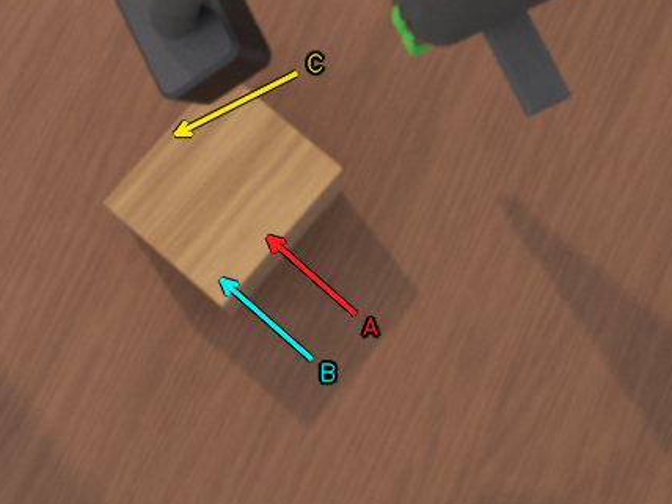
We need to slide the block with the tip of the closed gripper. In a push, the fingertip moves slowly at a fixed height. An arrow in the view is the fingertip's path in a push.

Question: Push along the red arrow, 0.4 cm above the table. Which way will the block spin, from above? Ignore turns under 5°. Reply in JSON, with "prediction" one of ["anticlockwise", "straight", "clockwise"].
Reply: {"prediction": "straight"}
